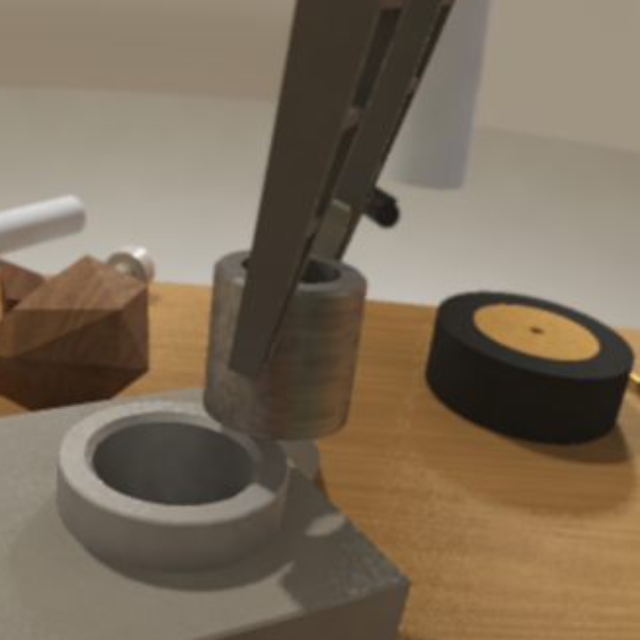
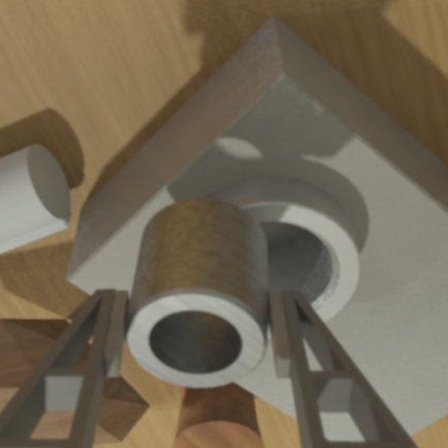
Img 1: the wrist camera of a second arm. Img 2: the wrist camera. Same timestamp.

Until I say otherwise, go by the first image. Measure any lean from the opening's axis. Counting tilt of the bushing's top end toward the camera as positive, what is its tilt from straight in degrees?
-4°
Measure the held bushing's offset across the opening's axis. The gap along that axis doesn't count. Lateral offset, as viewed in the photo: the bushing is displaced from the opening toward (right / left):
Right
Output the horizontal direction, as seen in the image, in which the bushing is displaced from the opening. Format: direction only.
right
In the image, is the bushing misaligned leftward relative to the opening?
No
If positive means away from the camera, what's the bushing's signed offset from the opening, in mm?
+9.0 mm
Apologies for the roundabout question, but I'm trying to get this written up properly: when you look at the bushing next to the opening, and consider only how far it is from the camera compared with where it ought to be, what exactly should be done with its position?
Move it closer to the camera
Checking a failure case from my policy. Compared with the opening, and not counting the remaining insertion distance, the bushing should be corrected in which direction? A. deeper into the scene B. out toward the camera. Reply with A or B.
B
